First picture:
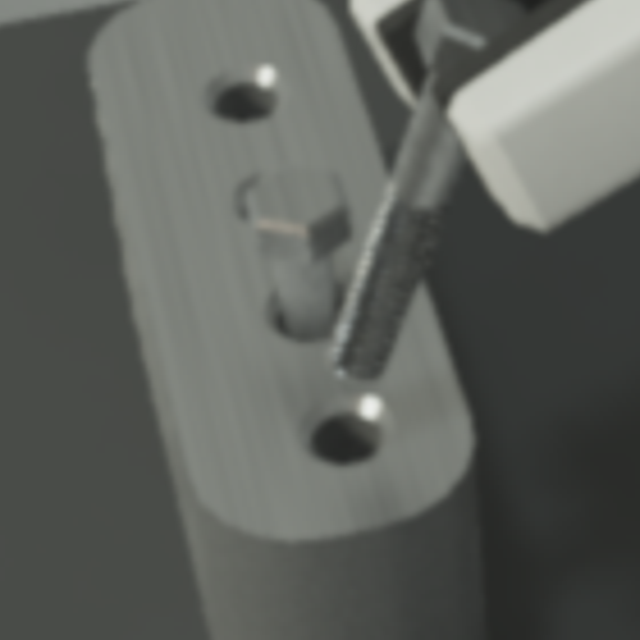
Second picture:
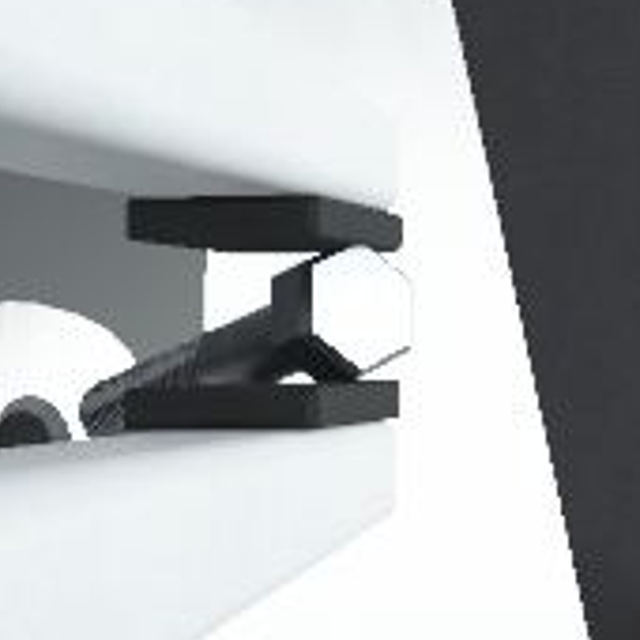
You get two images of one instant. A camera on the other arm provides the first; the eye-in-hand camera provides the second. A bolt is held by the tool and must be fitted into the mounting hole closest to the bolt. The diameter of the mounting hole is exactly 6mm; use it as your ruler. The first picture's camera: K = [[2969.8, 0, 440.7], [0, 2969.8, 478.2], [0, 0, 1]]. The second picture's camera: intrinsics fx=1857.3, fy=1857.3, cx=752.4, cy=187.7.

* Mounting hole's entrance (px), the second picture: (34, 448)
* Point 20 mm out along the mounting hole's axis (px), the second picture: (247, 402)
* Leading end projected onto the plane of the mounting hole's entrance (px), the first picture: (362, 436)
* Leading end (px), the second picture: (109, 414)
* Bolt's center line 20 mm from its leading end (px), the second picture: (246, 354)
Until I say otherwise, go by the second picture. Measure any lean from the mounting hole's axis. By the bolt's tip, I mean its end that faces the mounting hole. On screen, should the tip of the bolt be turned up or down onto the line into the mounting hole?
up
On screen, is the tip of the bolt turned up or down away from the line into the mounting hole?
down
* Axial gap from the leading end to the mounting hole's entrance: 8.3 mm
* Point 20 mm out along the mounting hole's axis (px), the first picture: (326, 250)
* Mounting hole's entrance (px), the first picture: (346, 430)
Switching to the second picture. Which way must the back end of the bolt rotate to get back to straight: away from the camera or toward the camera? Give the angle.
Away from the camera, 21°
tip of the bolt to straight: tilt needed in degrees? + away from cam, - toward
-21°
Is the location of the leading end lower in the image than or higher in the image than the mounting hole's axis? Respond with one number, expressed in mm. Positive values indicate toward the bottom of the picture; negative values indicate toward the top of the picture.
-1.3
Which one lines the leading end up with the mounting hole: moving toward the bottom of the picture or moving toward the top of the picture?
Down
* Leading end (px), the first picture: (354, 364)
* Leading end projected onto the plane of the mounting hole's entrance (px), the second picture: (23, 432)
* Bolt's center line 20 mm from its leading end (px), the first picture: (429, 166)
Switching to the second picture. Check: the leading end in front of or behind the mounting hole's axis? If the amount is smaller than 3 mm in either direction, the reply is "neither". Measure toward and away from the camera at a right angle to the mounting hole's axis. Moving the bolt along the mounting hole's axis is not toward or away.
neither
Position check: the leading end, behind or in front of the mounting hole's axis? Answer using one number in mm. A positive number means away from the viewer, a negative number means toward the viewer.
-0.7
